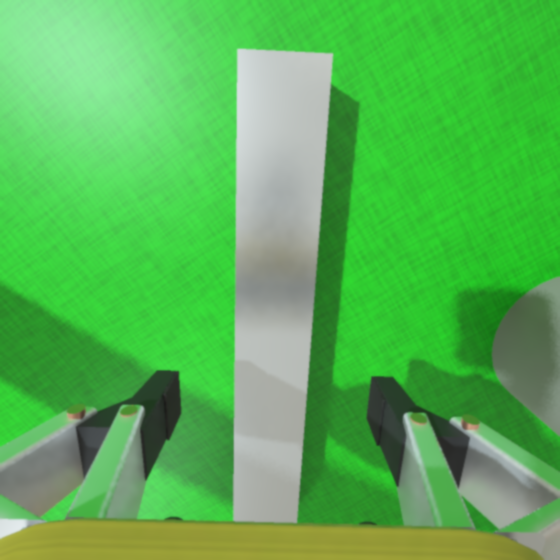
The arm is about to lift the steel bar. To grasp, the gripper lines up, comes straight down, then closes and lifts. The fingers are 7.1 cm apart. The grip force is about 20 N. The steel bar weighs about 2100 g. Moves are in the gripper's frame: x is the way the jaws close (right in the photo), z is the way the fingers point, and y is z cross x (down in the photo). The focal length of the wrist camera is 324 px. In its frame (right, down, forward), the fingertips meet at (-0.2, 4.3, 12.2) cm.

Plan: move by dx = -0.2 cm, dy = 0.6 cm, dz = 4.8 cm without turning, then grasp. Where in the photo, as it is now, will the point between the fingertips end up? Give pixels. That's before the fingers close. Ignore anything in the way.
(272, 348)

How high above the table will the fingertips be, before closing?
1.6 cm

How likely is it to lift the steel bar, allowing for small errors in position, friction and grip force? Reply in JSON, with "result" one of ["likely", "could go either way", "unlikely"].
{"result": "could go either way"}

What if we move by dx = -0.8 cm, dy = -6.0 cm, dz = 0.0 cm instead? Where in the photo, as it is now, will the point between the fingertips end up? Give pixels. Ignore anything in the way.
(255, 235)

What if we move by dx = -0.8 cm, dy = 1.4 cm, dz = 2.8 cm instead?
(257, 383)

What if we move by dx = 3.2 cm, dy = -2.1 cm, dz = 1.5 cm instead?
(354, 330)
